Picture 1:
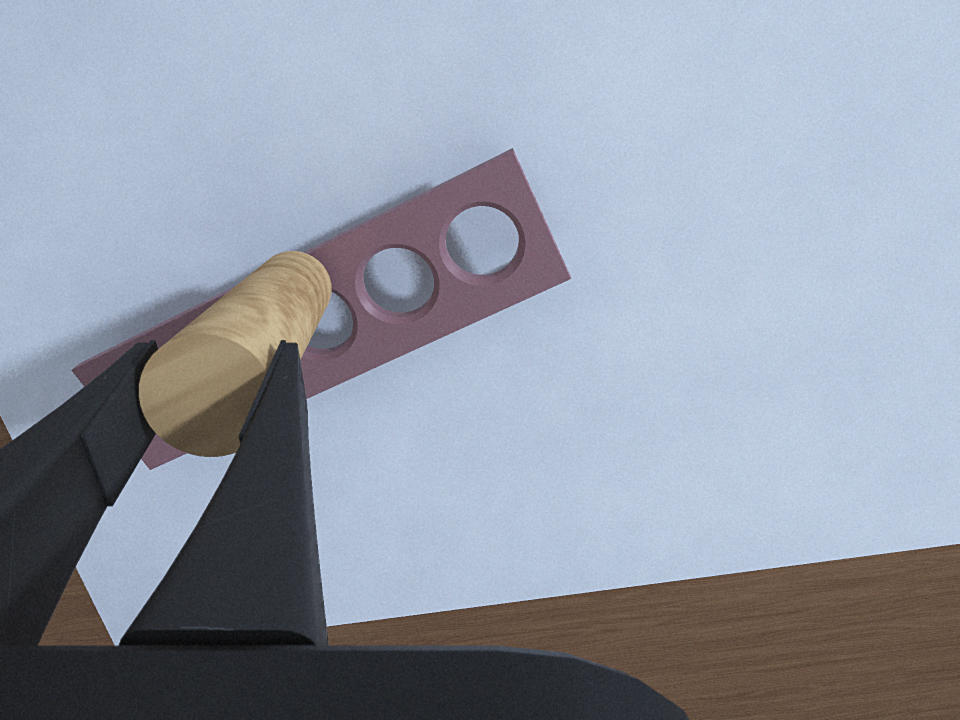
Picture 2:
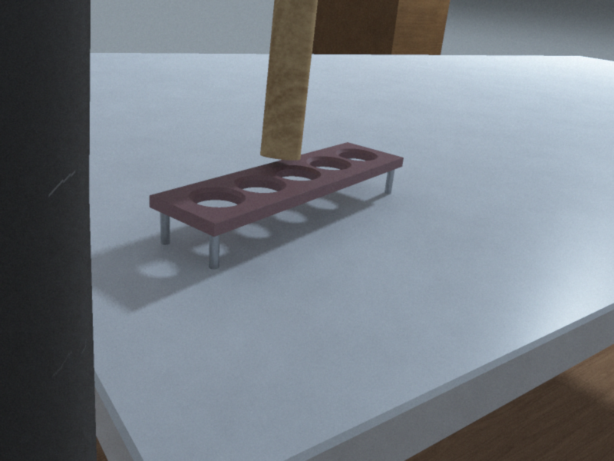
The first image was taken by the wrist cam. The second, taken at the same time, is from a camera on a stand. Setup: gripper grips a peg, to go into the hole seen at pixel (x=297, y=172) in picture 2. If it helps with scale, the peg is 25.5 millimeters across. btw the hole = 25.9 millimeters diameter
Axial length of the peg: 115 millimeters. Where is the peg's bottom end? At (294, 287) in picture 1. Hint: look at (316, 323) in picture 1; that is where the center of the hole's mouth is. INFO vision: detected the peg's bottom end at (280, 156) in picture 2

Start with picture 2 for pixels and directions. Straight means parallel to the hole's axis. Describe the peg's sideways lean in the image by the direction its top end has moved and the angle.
Right, 2°
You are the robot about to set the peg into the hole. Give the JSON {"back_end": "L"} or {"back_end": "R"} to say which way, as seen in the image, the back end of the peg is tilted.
{"back_end": "R"}
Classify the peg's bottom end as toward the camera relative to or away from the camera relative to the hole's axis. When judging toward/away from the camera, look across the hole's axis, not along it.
away
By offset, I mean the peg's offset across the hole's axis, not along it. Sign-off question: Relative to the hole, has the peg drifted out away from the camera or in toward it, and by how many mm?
Out away from the camera, 11.8 mm
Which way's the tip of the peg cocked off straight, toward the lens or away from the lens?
Toward
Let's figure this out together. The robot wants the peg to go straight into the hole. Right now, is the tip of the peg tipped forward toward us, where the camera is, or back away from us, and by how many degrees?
Forward toward us, 9 degrees.
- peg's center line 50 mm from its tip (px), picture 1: (267, 320)
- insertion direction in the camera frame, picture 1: [0.00, -0.41, 0.91]
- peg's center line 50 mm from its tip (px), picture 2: (288, 75)
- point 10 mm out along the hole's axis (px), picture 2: (298, 156)
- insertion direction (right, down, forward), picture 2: [-0.08, 0.91, 0.40]
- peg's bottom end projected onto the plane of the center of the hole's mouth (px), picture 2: (279, 165)
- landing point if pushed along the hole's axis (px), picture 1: (298, 282)
